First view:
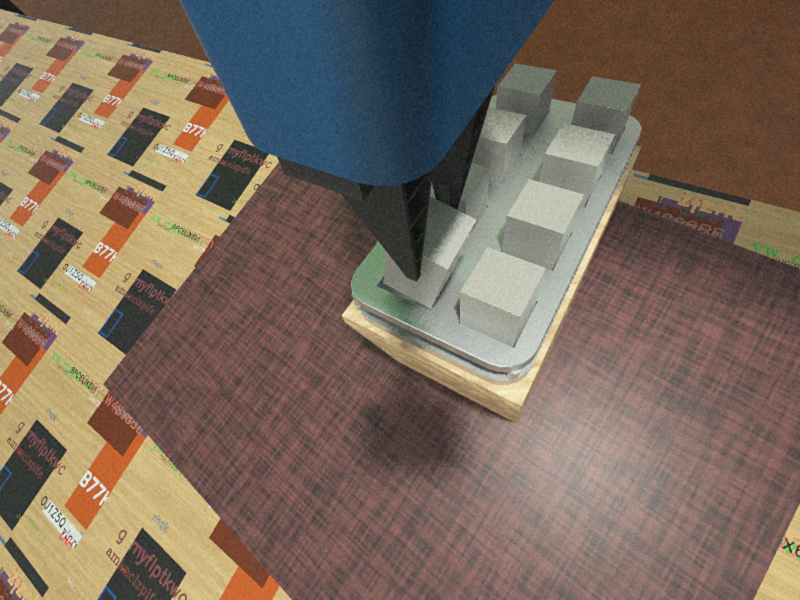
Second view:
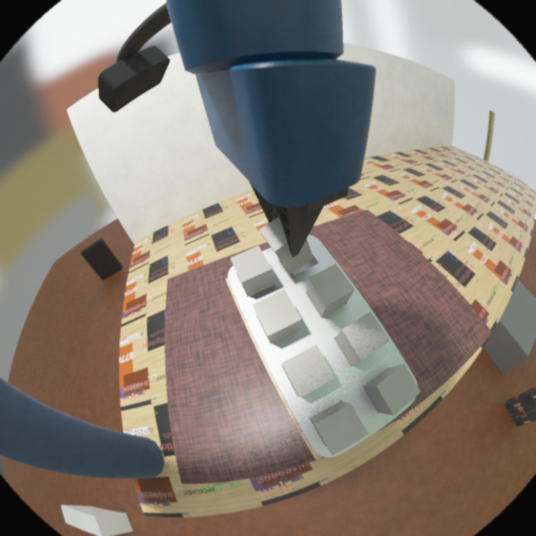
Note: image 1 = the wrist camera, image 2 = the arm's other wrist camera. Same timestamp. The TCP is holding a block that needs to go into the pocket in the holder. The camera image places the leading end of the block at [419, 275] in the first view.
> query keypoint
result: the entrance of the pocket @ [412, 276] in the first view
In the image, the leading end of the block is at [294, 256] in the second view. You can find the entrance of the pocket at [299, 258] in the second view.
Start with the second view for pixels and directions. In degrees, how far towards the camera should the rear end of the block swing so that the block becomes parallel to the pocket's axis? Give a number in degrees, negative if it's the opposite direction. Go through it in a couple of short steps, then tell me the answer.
Leading end at [294, 256]
30 mm back along its center line: [284, 238]
If it were straight, that would be at [294, 234]
The difference has a component of 3.2 px closer to the camera
At about 0.97 px/mm, that's 3.2 / 0.97 = 3.3 mm
Its rear end leans asin(3.3 / 30) = 6° that way, so its leading end points farther from the camera
Answer: -6

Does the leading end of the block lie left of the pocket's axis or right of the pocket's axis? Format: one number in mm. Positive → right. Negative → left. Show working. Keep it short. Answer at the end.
Leading end at [294, 256], pocket at [299, 258]
Gap along the axis ≈ 5.3 mm
Pushed straight in, it lands at [294, 259]
Its miss has a component of 5.3 px left
Scale that way ≈ 1.08 px/mm
Offset = 5.3 / 1.08 = 4.9 mm
Answer: -4.9

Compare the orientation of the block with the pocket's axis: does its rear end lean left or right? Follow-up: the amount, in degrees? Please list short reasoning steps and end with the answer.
Leading end at [294, 256]
30 mm back along its center line: [284, 238]
If it were straight, that would be at [294, 234]
The difference has a component of 9.7 px left
At about 1.28 px/mm, that's 9.7 / 1.28 = 7.6 mm
Its rear end leans asin(7.6 / 30) = 15° that way, so its leading end points right
Answer: Left, 15°

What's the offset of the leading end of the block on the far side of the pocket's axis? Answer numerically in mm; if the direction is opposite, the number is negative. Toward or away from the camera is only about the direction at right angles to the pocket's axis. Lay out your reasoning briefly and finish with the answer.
The second view: leading end at [294, 256], pocket at [299, 258]
The first view: leading end at [419, 275], pocket at [412, 276]
Let g be the gap along the axis, d the offset away from the second view's camera, and s the offset to the right in the second view
s ≈ -4.8 mm
In the second view it looks 1.5 mm out along the axis: 0.57 g + 0.82 d + 0.02 s = 1.5
In the first view it looks -0.1 mm out along the axis: 0.59 g - 0.27 d + 0.76 s = -0.1
Solving: g = 5.2 mm, d = -1.7 mm
Answer: -1.7

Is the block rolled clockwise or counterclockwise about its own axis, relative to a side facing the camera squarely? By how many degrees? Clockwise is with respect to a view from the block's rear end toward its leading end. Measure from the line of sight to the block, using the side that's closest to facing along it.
Counterclockwise, 9°

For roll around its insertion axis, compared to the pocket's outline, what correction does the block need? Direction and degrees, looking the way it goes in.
Clockwise 2°
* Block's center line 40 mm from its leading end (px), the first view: [432, 229]
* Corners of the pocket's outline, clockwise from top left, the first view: [403, 248], [449, 266], [422, 306], [376, 286]
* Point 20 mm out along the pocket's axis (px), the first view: [408, 250]
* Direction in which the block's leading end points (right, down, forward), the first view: [-0.08, 0.38, 0.92]
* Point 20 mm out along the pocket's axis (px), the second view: [300, 245]
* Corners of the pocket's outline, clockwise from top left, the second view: [280, 254], [304, 243], [319, 263], [294, 275]
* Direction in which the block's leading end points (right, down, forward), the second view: [0.35, 0.43, 0.83]
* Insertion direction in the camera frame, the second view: [0.09, 0.53, 0.84]
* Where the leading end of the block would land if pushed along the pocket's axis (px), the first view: [420, 281]

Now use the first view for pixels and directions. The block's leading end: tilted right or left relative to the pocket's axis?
Left

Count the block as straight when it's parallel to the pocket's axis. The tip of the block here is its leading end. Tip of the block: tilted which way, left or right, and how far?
11° to the left
